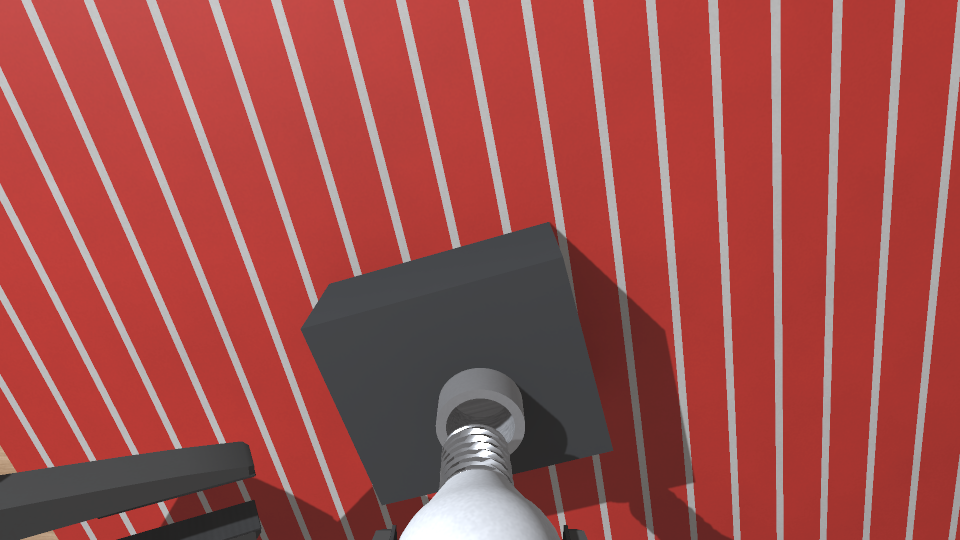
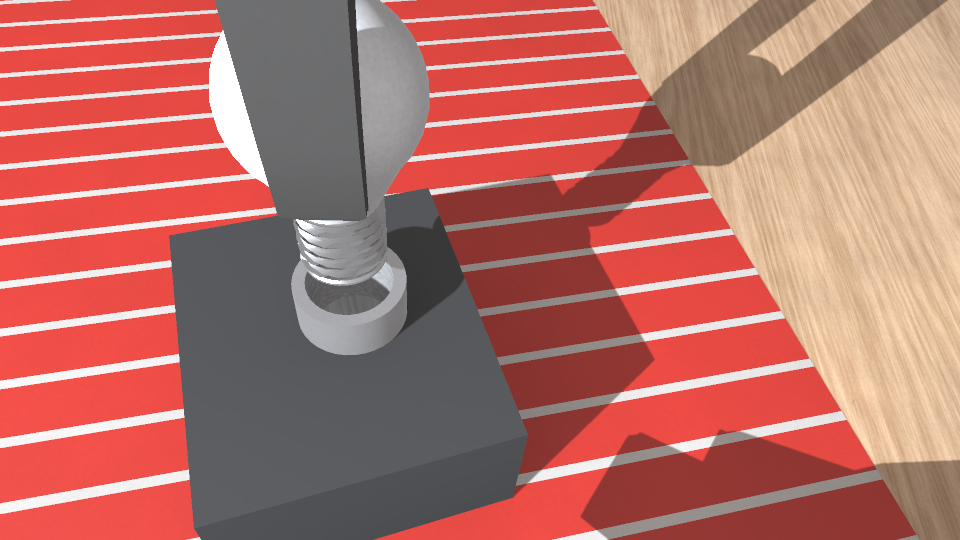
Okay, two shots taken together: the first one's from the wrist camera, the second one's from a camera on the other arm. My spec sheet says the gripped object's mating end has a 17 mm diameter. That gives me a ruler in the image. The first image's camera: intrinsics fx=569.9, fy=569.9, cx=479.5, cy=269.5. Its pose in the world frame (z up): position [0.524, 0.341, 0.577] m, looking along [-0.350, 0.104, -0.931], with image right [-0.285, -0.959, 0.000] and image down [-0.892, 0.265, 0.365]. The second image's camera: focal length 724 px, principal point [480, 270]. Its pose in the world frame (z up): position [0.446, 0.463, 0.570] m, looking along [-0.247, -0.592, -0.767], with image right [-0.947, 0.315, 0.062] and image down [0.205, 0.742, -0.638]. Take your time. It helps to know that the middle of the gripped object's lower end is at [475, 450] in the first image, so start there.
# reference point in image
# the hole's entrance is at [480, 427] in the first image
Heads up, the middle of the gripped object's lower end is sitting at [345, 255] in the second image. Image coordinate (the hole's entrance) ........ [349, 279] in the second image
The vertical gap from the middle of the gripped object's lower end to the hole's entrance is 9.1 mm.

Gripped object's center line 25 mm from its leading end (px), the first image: [478, 529]
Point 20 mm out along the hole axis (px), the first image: [480, 482]
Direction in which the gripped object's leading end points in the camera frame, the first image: [-0.03, -0.35, 0.94]
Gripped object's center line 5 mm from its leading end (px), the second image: [342, 237]
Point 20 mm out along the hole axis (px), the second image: [341, 211]
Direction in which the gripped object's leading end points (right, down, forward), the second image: [-0.04, 0.66, 0.75]
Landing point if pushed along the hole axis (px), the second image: [348, 284]
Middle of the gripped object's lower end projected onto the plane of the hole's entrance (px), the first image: [475, 427]
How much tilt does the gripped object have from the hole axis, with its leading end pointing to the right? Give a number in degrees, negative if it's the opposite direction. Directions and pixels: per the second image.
1
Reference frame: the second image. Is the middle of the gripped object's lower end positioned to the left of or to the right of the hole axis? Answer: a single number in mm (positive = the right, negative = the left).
-0.2
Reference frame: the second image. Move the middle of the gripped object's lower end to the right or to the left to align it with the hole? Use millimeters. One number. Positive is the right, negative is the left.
0.2
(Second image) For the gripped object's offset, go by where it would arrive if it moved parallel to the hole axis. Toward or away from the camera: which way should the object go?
Away from the camera
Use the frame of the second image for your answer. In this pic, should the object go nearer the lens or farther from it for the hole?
Farther
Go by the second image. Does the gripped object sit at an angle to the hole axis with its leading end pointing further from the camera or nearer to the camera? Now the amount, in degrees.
Nearer, 2°
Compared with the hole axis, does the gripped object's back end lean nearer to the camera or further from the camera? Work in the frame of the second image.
Further
